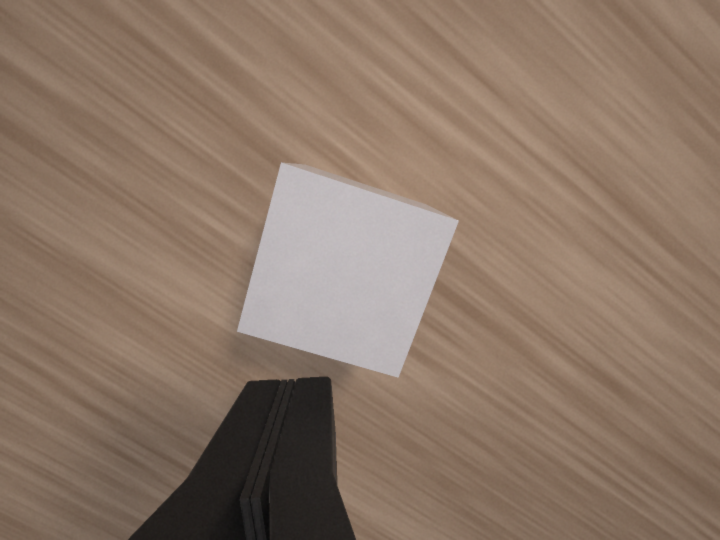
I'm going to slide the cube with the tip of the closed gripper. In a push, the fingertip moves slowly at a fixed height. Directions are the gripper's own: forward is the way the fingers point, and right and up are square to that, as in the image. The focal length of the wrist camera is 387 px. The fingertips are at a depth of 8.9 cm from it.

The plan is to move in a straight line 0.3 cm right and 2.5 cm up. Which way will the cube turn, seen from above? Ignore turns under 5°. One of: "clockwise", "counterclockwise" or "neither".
clockwise
